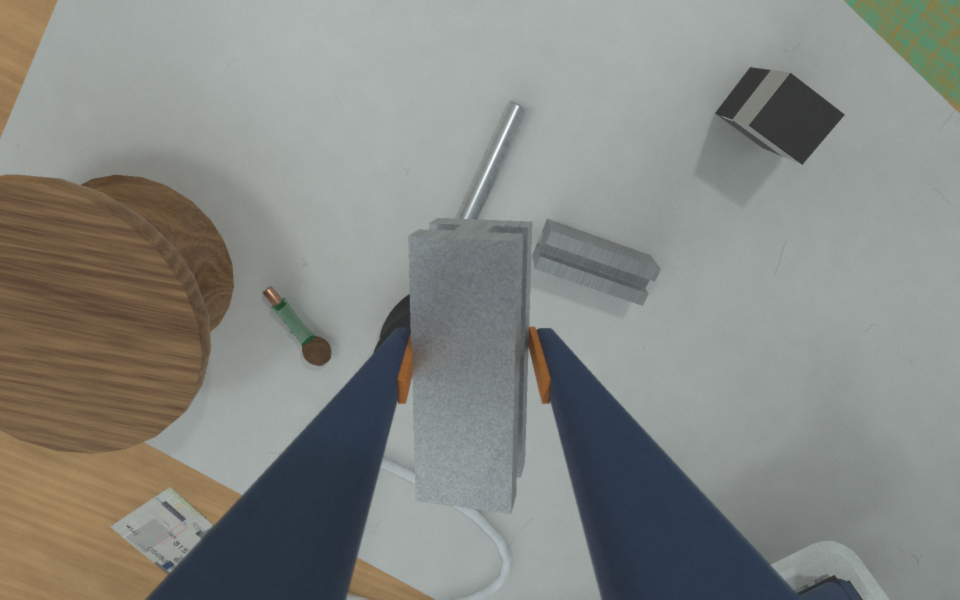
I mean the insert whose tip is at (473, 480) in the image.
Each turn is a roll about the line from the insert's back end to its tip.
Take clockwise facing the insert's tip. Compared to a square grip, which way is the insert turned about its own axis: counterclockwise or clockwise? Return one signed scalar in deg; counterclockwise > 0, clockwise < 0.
12
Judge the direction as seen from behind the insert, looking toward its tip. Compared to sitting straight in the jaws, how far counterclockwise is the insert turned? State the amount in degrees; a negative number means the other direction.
-12
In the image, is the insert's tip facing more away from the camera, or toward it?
Away
